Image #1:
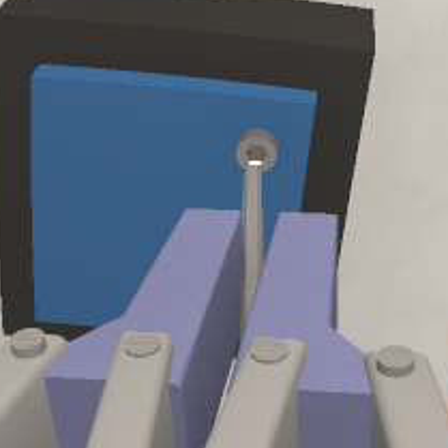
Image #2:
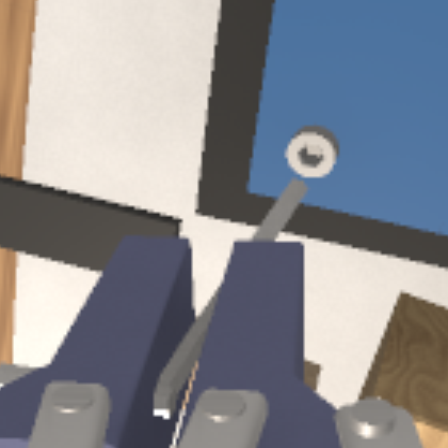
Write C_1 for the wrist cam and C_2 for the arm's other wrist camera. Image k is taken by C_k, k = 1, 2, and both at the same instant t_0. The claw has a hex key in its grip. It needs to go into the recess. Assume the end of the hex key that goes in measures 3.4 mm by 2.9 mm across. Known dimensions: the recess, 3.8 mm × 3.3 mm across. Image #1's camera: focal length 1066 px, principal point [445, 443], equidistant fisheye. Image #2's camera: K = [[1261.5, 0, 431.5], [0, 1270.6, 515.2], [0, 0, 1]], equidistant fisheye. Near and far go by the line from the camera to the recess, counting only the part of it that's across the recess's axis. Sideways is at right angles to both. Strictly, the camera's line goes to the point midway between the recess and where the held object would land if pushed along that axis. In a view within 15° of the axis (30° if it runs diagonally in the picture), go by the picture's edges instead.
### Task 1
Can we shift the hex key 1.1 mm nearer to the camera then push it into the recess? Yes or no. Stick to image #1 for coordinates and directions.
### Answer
No. That move goes the wrong way. Tilt the hex key's rear end 5° to the left, pivoting on its tip. Roll it 8° clockwise, as seen from its rear end. Move the hex key 1.1 mm further from the camera. Then slide it straight in.
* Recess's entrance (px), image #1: [256, 154]
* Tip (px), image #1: [252, 172]
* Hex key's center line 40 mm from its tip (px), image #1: [251, 294]
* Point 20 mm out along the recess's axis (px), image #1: [247, 204]
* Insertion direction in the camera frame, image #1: [-0.07, -0.66, 0.74]
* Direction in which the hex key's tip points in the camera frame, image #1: [-0.14, -0.67, 0.73]
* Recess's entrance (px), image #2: [310, 155]
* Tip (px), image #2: [297, 187]
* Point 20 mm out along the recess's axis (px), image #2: [284, 211]
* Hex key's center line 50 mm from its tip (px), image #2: [185, 358]
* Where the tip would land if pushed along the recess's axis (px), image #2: [309, 162]
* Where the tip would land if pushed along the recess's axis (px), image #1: [256, 149]
